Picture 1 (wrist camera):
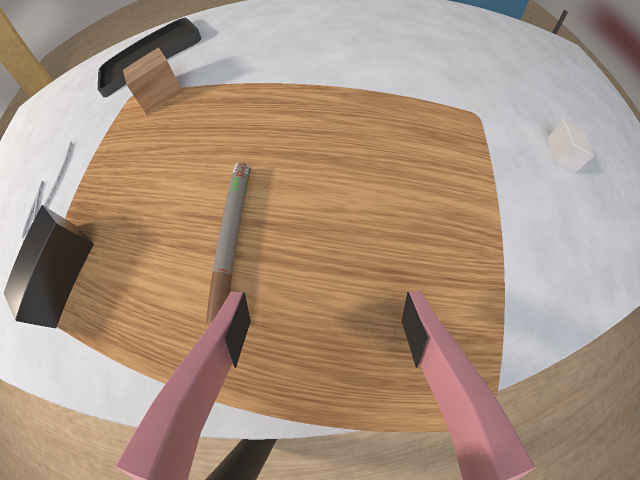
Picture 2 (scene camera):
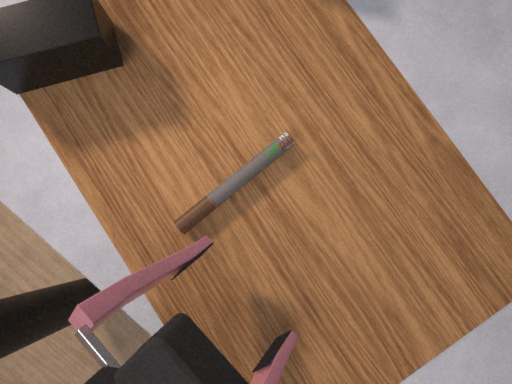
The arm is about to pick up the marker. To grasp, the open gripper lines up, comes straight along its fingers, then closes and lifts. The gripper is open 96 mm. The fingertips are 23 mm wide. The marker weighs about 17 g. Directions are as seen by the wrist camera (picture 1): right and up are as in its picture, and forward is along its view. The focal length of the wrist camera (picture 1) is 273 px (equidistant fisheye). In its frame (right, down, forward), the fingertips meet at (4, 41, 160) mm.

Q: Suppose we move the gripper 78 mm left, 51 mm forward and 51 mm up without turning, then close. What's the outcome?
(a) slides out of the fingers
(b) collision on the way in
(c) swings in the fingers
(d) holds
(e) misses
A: d
